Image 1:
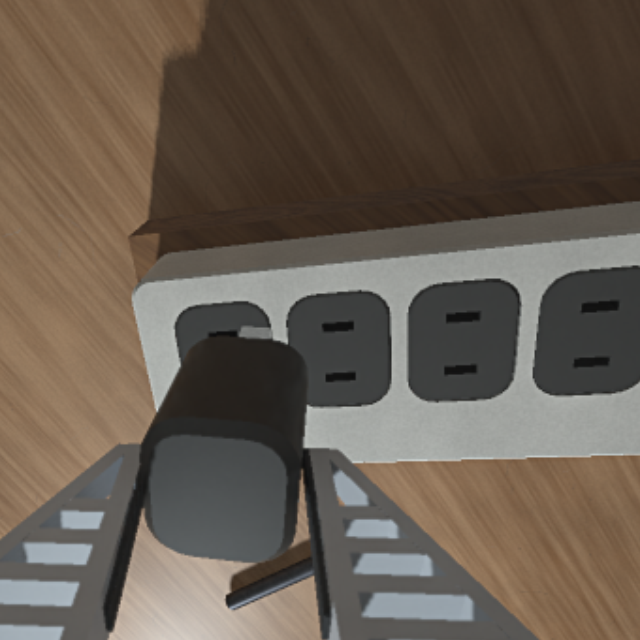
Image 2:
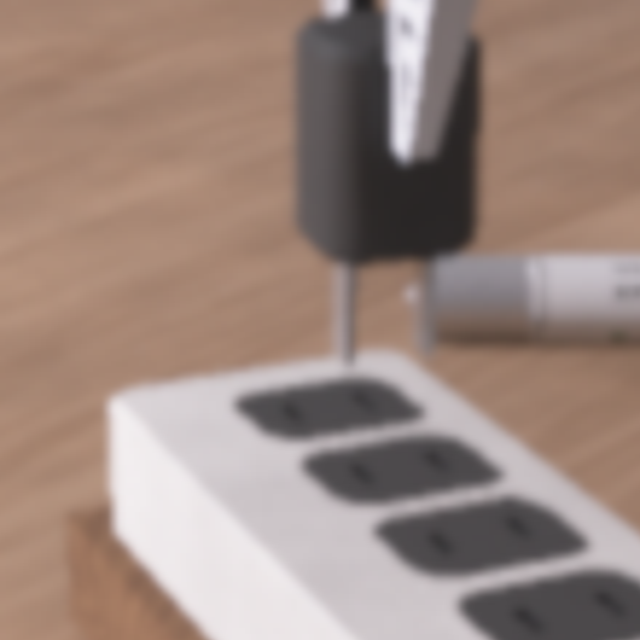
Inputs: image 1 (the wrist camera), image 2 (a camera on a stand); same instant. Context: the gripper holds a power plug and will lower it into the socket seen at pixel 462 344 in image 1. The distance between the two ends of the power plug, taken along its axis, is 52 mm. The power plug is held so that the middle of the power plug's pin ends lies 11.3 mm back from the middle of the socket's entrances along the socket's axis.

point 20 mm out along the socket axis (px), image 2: [486, 407]
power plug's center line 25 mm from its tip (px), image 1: [241, 412]
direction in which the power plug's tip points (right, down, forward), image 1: [0.17, -0.50, 0.85]
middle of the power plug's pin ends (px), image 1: [256, 356]
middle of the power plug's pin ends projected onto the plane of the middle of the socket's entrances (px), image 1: [261, 337]
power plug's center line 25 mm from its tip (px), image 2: [386, 203]
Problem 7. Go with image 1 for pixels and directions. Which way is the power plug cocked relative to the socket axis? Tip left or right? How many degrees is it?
0°
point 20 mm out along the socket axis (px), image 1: [479, 384]
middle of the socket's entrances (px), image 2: [482, 535]
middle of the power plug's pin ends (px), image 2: [384, 356]
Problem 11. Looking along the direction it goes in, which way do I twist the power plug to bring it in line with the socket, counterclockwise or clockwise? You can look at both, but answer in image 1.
Twist it 8° counterclockwise.
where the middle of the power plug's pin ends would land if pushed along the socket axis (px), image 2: [383, 422]
